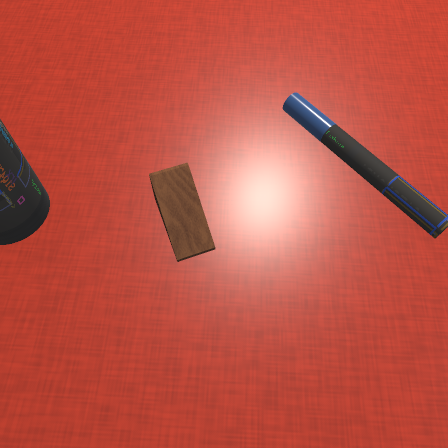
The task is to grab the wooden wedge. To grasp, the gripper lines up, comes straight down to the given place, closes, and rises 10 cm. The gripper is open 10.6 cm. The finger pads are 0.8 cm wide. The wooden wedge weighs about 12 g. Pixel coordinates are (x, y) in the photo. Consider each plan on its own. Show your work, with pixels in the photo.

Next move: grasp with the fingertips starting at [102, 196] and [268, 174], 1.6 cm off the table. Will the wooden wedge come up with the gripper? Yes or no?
Way in: clear.
The fingers overlap it by 1.2 cm from their tips.
Width at the pads: 2.4 cm
Once gripped, the pads press on it head-on.
Weight: about 12 g
Center of mass: [179, 207], 1.2 cm horizontally from the middle of where it's gripped
The pads can hold that.
Answer: Yes

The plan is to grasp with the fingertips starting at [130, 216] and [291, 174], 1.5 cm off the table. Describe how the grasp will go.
Way in: clear.
The fingers overlap it by 0.7 cm from their tips.
Width at the pads: 2.5 cm
Once gripped, the pads press on it head-on.
Weight: about 12 g
Center of mass: [179, 207], 0.1 cm horizontally from the middle of where it's gripped
The pads can hold that.
Answer: It's held firmly, and lifts cleanly.

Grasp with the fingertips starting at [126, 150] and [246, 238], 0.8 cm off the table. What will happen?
Way in: clear.
The fingers overlap it by 2.0 cm from their tips.
They meet a corner or a slope.
That's too steep for friction to hold.
Answer: It slips out as the fingers close.

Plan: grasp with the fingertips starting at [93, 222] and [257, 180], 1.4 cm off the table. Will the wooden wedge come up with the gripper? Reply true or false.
Way in: clear.
The fingers overlap it by 0.8 cm from their tips.
Width at the pads: 2.4 cm
Once gripped, the pads press on it head-on.
Weight: about 12 g
Center of mass: [179, 207], 0.2 cm horizontally from the middle of where it's gripped
The pads can hold that.
Answer: true

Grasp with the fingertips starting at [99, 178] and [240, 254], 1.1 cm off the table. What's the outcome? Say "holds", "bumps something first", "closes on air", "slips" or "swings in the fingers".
Way in: clear.
The fingers overlap it by 1.1 cm from their tips.
They meet a corner or a slope.
That's too steep for friction to hold.
Answer: slips
